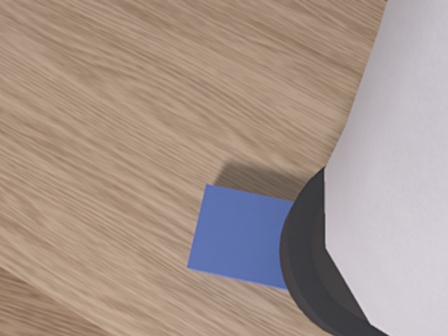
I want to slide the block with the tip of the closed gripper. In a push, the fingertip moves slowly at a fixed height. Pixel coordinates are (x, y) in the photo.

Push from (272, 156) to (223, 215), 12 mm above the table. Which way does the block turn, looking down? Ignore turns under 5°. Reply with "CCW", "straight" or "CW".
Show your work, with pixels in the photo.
In the photo, it goes mostly down.
The center of mass is at (251, 239).
The push's line passes left of the center of mass.
Pushing down, left of the center of mass, turns it counterclockwise.
Answer: CCW
